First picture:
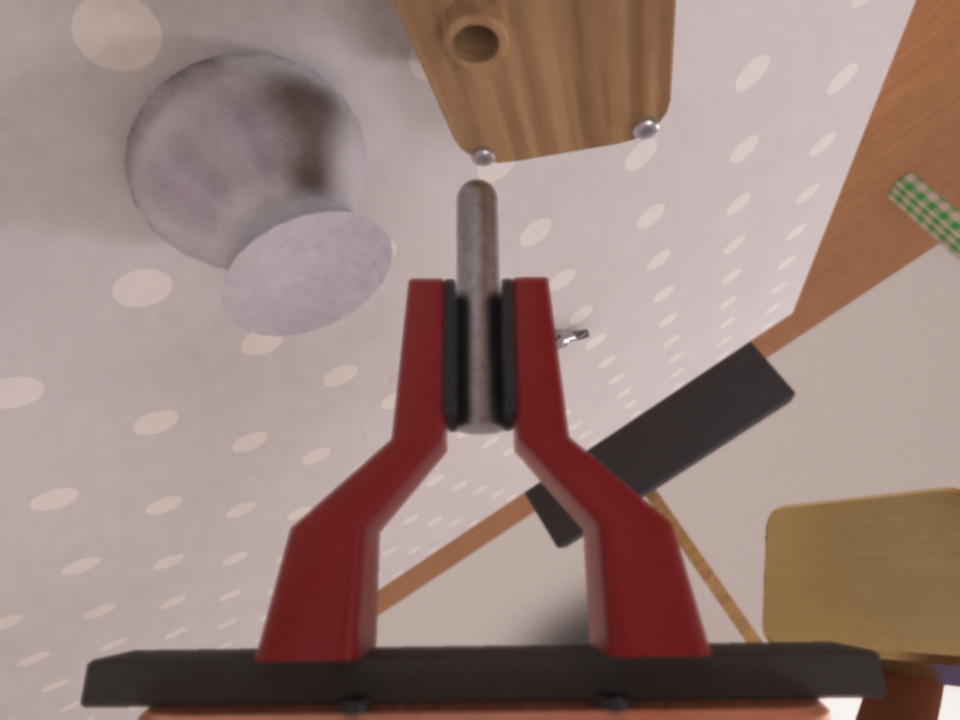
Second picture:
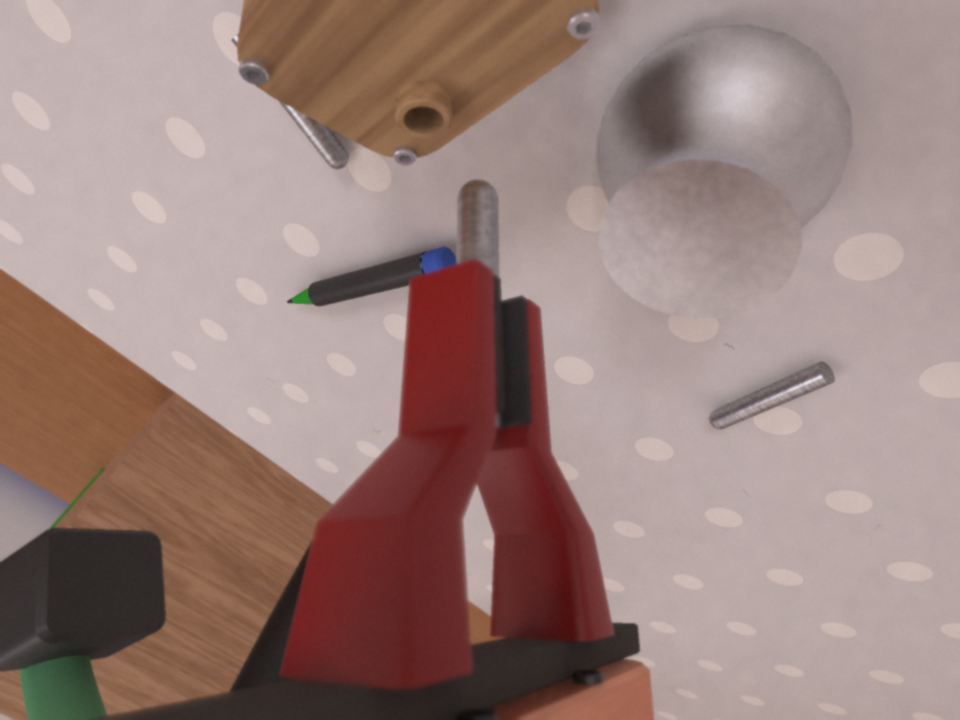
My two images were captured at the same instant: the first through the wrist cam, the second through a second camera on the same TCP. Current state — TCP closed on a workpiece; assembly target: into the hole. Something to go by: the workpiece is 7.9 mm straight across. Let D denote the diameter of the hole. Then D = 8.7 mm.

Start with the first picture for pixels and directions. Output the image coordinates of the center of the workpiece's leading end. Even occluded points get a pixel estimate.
(476, 183)
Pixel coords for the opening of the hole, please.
(475, 44)
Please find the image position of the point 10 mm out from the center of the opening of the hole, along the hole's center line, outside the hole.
(476, 88)
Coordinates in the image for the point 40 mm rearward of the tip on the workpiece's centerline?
(479, 381)
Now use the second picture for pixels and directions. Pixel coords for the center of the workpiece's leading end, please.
(477, 183)
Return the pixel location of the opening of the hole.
(423, 120)
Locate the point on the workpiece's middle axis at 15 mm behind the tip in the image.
(477, 252)
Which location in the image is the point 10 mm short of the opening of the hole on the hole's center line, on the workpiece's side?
(422, 159)
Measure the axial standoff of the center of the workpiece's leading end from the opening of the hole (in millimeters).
20.6 mm
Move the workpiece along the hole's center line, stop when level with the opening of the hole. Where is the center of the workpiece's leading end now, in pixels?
(477, 97)
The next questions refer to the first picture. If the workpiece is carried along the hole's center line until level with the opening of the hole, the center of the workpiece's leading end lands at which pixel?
(475, 98)
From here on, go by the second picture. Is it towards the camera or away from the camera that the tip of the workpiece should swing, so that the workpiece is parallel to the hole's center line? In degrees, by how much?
0°
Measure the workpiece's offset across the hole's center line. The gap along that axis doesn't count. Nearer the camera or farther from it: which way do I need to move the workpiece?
Farther from it.
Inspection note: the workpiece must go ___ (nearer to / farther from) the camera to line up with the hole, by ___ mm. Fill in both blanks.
Farther from, 7.5 mm
